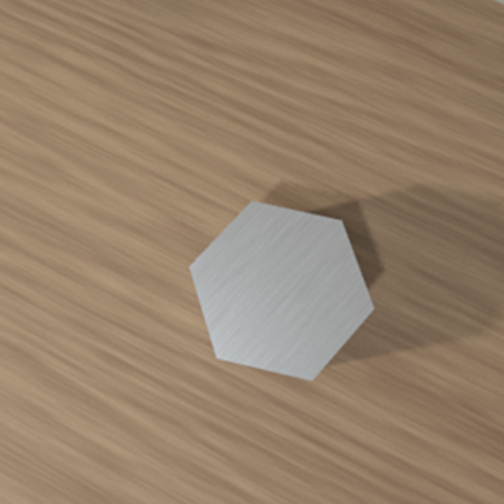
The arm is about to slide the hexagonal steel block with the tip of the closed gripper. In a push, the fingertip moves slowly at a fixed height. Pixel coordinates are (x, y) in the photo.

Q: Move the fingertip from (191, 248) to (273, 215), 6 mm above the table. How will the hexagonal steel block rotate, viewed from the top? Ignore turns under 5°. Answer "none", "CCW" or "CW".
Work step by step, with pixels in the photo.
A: In the photo, it goes mostly right.
The center of mass is at (274, 293). Projected to the push's height, it's at (270, 296).
The push's line passes above the center of mass.
Pushing right, above the center of mass, turns it clockwise.
Answer: CW
